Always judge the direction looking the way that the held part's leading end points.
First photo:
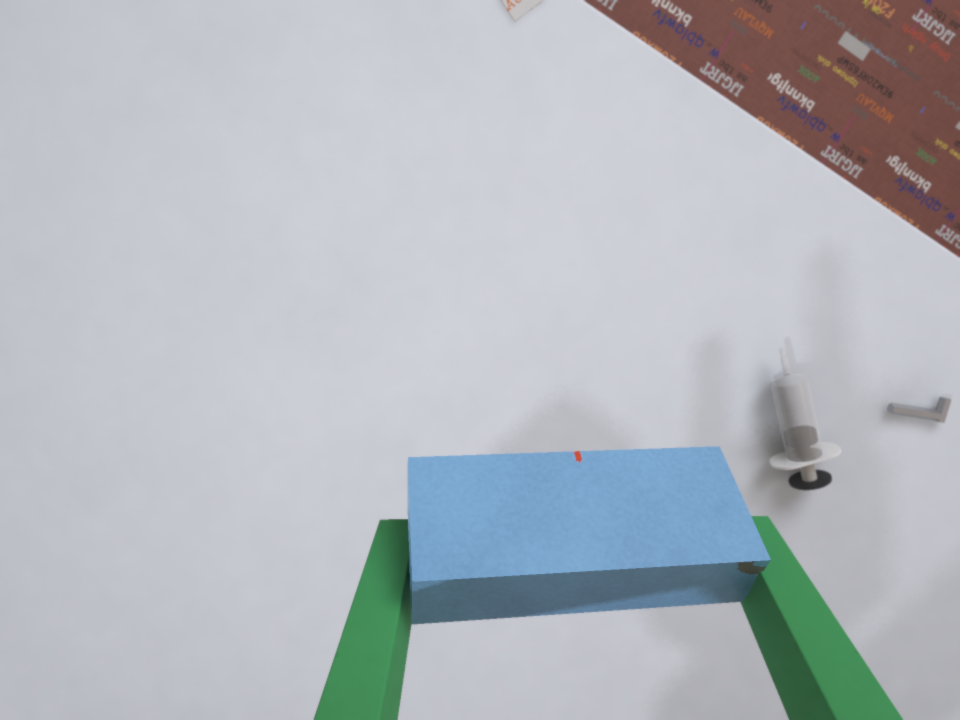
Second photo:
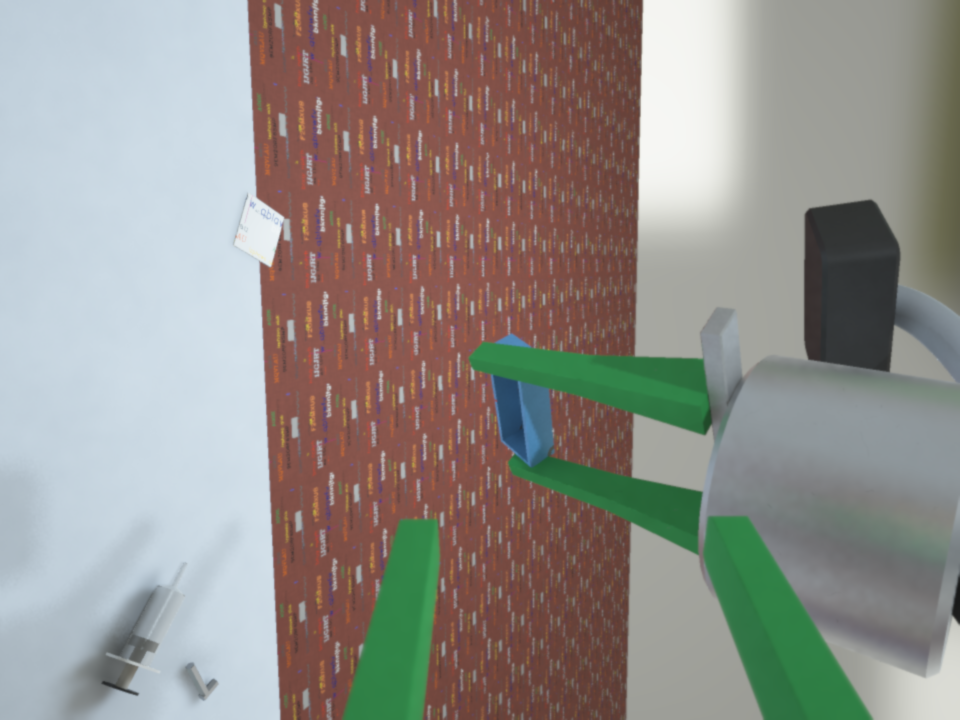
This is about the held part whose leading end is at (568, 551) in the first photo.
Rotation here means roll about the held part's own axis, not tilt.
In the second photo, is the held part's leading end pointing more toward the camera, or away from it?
toward

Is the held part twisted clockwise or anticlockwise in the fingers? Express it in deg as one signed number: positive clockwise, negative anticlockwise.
-7

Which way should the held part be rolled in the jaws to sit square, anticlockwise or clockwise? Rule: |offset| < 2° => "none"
clockwise
